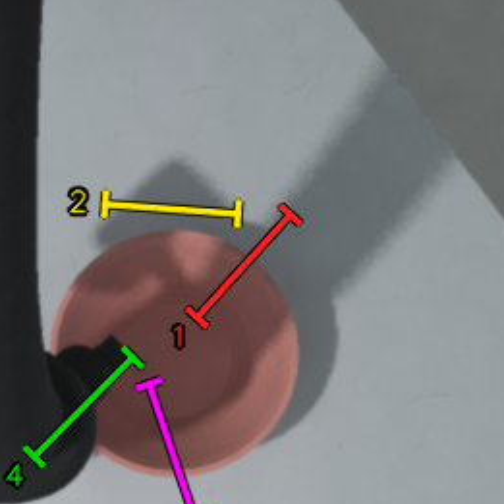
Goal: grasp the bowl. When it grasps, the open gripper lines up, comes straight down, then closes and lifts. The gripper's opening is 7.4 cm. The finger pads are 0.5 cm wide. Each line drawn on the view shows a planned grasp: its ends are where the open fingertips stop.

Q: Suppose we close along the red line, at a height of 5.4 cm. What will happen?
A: The fingers miss it, and close on air.
